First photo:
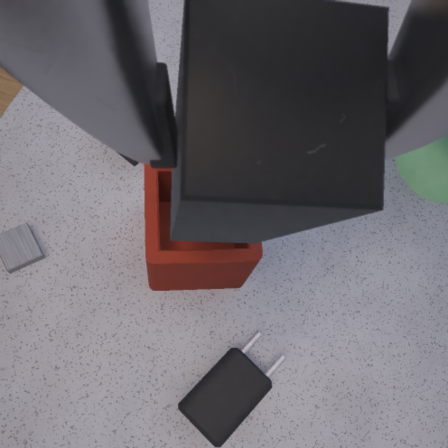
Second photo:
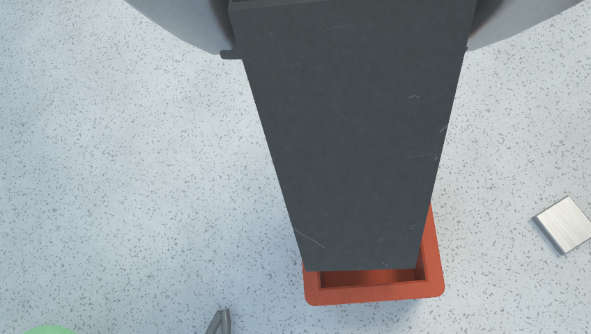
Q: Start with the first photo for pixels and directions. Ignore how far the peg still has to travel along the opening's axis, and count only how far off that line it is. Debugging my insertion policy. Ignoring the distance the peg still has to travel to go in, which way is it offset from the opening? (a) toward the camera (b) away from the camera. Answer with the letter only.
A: a
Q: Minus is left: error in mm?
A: 5 mm
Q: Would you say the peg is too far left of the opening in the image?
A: No
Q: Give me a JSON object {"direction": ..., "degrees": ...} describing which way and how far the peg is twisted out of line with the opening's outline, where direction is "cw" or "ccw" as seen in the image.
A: {"direction": "cw", "degrees": 3}
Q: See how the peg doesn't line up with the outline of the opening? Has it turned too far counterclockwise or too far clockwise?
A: clockwise
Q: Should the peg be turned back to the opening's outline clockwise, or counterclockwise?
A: counterclockwise
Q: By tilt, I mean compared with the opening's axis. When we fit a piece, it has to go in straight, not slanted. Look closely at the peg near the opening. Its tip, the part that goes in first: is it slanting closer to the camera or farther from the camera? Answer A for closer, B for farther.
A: B
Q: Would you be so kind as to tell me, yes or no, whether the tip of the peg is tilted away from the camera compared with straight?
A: Yes
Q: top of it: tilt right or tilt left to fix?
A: left
